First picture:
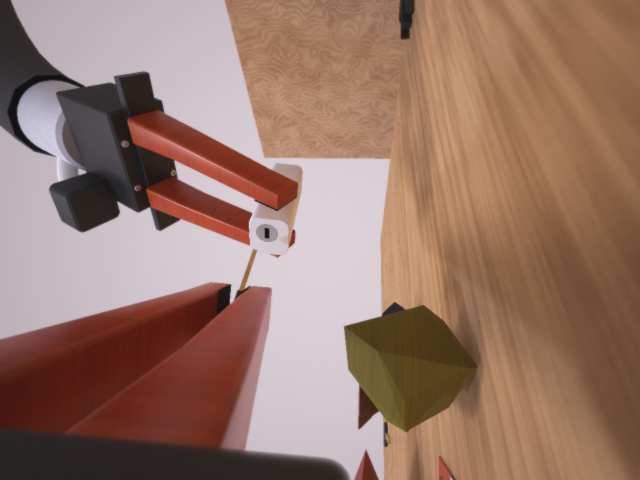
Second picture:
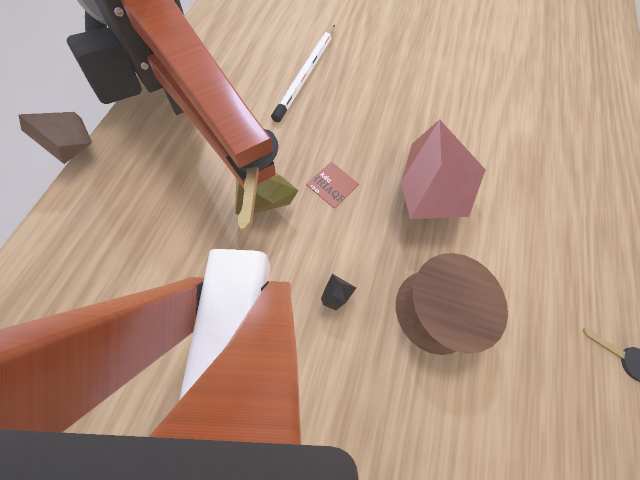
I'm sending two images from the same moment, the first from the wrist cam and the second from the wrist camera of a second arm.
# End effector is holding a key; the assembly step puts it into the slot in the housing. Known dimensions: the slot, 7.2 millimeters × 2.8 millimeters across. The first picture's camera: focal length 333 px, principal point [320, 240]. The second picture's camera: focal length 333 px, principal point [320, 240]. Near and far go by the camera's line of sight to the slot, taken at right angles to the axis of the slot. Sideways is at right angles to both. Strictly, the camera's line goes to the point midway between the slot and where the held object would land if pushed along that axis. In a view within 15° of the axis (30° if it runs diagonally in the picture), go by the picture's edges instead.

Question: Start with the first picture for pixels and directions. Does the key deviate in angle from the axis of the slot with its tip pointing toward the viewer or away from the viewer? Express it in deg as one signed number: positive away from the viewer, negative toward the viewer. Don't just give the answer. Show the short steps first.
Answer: If it were straight, the key would be seen about 43° from end-on
It's seen about 41° from end-on
Its rear end leans 43 - 41 = 2° toward the viewer, so its tip points away from the viewer
So: 2
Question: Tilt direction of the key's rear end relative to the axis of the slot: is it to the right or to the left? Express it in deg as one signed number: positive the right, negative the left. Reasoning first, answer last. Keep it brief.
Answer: Tip at [254, 250]
20 mm back along its center line: [245, 276]
If it were straight, that would be at [245, 277]
The difference has a component of 0.3 px to the right
At about 2.1 px/mm, that's 0.3 / 2.1 = 0.1 mm
Its rear end leans asin(0.1 / 20) = 0° that way
So: 0
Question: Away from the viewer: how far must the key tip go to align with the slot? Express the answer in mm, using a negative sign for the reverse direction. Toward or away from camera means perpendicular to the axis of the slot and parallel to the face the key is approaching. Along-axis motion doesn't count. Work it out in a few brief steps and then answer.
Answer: The first picture: tip at [254, 250], slot at [267, 233]
The second picture: tip at [243, 229], slot at [234, 258]
Let g be the gap along the axis, d the offset away from the first picture's camera, and s the offset to the right in the first picture
s ≈ -3.2 mm
In the first picture it looks 10.9 mm out along the axis: 0.63 g + 0.77 d + 0.01 s = 10.9
In the second picture it looks 13.4 mm out along the axis: 0.94 g + 0.18 d - 0.3 s = 13.4
Solving: g = 12.5 mm, d = 4.0 mm
So: -4.0
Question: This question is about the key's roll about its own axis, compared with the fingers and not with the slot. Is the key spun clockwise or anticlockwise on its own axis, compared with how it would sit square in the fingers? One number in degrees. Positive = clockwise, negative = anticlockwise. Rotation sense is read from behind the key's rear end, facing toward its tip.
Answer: 18
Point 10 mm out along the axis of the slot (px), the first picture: [263, 244]
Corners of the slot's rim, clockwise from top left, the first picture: [264, 227], [269, 228], [269, 238], [264, 238]
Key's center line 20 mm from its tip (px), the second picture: [248, 192]
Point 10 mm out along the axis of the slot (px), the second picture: [238, 238]
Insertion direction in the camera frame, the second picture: [-0.05, 0.90, -0.43]
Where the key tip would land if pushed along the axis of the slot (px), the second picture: [239, 254]
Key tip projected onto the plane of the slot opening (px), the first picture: [259, 236]
